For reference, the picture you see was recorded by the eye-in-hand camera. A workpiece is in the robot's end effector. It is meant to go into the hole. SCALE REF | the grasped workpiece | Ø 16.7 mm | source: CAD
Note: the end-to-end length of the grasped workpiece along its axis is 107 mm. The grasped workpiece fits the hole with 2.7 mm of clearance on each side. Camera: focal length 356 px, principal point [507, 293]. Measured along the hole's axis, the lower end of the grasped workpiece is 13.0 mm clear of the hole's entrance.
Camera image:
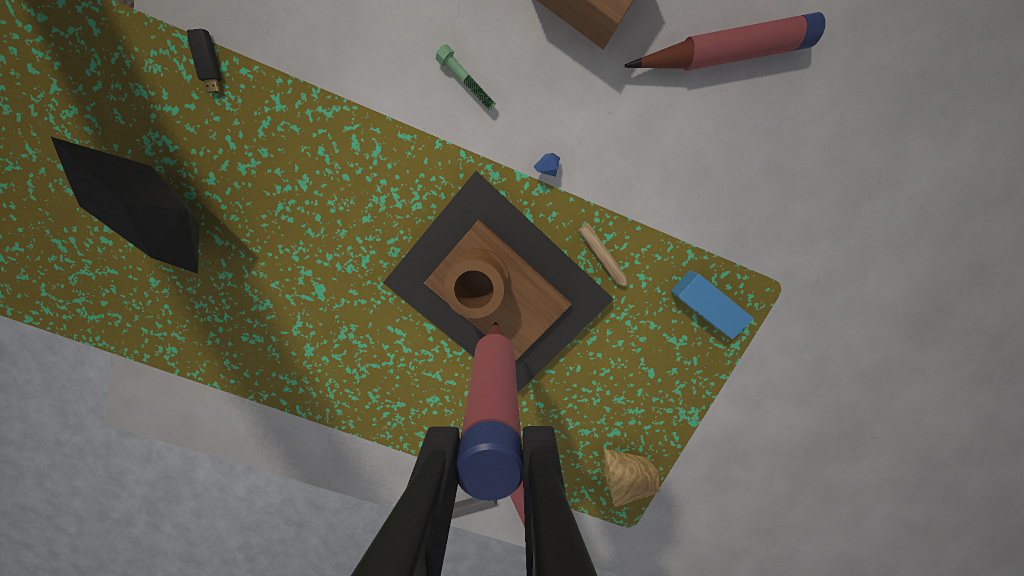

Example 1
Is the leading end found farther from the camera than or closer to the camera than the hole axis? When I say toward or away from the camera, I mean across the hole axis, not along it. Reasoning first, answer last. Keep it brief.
Leading end at [495, 323], hole at [473, 289]
Gap along the axis ≈ 13.0 mm
Pushed straight in, it lands at [496, 315]
Its miss has a component of 19.3 px farther from the camera
Scale that way ≈ 1.71 px/mm
Offset = 19.3 / 1.71 = 11.3 mm
So: Farther
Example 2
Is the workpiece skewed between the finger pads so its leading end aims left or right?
Left
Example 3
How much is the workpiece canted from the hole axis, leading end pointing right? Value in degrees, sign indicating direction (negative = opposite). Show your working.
Leading end at [495, 323]
50 mm back along its center line: [494, 366]
If it were straight, that would be at [489, 366]
The difference has a component of 3.9 px right
At about 2.53 px/mm, that's 3.9 / 2.53 = 1.5 mm
Its tail end leans asin(1.5 / 50) = 2° that way, so its leading end points left
So: -2
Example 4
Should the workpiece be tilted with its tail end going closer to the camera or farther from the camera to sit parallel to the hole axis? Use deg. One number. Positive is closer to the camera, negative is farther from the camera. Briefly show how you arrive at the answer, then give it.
If it were straight, the workpiece would be seen about 20° from end-on
It's seen about 20° from end-on
Its tail end leans 20 - 20 = 0°
So: 0
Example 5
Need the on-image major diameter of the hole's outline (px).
40
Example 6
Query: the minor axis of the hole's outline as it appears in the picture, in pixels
38
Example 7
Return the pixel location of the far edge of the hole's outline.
[469, 308]
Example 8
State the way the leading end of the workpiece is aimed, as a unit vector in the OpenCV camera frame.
[-0.02, -0.26, 0.97]
